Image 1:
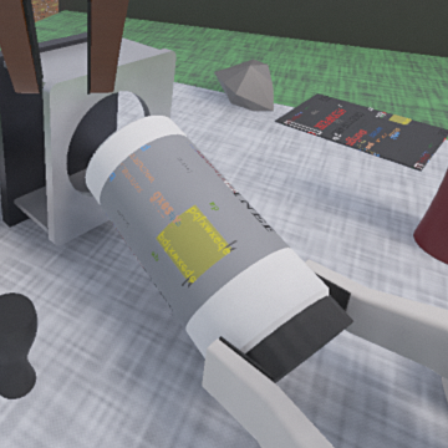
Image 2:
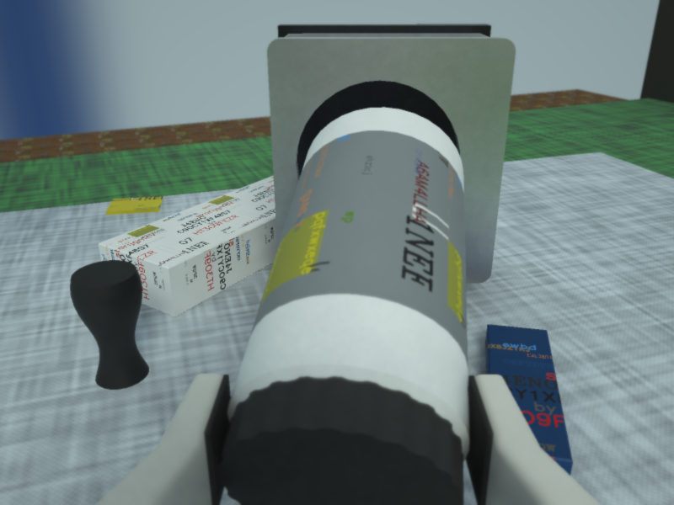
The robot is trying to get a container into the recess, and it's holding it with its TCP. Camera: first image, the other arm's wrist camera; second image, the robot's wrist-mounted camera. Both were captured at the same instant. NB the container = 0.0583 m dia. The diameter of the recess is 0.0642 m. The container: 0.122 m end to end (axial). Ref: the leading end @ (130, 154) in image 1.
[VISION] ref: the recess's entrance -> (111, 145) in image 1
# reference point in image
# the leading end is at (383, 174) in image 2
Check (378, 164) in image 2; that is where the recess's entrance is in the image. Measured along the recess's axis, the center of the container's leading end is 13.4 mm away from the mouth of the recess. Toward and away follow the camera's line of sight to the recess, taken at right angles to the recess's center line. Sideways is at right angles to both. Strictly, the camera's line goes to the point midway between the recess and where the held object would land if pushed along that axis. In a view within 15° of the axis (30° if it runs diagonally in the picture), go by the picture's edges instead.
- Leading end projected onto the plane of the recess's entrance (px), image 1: (113, 144)
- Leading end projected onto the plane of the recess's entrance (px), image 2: (381, 164)
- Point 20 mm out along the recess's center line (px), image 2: (380, 180)
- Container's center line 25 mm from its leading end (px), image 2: (377, 217)
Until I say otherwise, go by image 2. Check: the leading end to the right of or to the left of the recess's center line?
Right
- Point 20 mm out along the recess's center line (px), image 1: (136, 159)
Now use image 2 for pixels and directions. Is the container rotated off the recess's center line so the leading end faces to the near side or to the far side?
Near side
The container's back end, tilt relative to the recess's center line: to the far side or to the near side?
Far side
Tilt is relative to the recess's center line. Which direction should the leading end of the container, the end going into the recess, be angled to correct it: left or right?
left
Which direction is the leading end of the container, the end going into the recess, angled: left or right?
right
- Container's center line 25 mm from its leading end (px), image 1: (156, 187)
